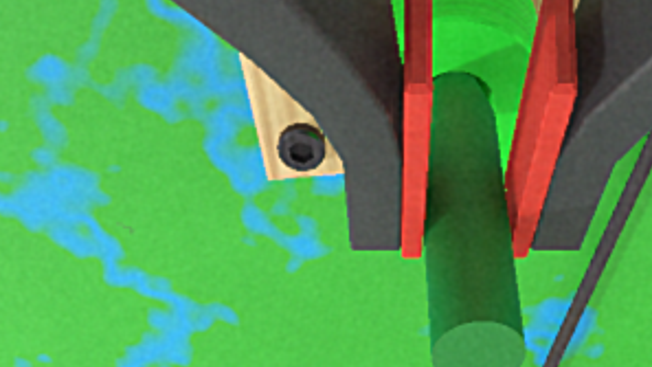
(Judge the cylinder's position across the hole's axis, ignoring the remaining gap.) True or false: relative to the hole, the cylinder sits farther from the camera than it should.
False
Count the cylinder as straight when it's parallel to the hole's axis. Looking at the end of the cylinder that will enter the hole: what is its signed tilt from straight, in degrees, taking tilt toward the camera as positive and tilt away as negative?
3°
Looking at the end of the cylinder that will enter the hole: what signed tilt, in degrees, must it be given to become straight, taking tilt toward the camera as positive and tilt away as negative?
-3°
